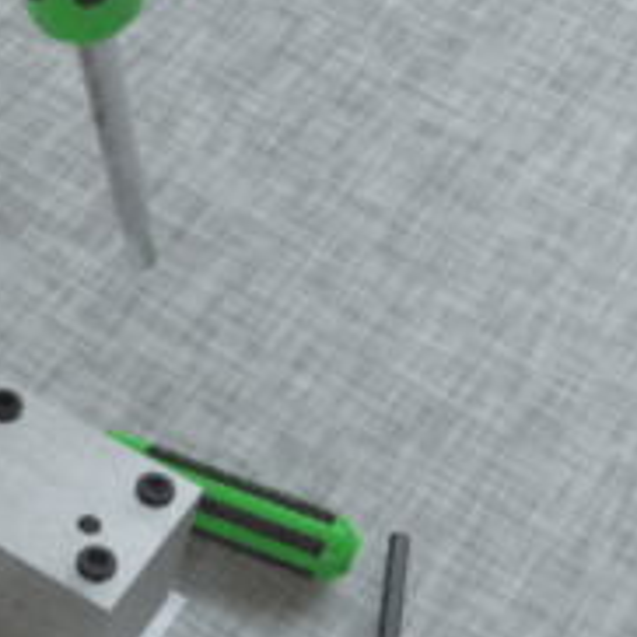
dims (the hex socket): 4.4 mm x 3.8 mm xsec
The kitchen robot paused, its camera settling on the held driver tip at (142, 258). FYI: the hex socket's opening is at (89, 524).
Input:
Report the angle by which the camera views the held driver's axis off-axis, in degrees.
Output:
23 deg
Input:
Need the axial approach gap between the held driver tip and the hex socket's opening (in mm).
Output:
55.1 mm
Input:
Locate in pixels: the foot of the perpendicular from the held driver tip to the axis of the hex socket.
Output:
(156, 253)
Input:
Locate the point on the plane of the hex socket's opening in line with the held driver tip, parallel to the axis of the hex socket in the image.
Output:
(76, 529)
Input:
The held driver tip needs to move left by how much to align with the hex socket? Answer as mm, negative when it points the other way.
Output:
-1.6
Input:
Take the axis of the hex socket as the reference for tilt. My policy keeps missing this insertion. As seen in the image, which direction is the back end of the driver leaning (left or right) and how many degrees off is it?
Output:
Left, 9 degrees
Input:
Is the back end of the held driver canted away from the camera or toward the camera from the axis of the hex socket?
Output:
Toward
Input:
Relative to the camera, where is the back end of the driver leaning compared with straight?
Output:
Toward the camera
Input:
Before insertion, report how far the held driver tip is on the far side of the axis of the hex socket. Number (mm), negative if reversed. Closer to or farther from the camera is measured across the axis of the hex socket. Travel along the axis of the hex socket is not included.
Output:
-1.5
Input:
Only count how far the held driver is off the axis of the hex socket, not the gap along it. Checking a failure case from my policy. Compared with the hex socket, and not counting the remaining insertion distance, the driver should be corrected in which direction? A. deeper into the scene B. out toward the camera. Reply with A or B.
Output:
A
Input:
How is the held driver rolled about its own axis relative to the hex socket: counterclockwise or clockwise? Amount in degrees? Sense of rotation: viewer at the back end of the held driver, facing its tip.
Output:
Can't tell exactly from this view: probably between 2 deg clockwise and 36 deg counterclockwise. A closer look or another angle would help.
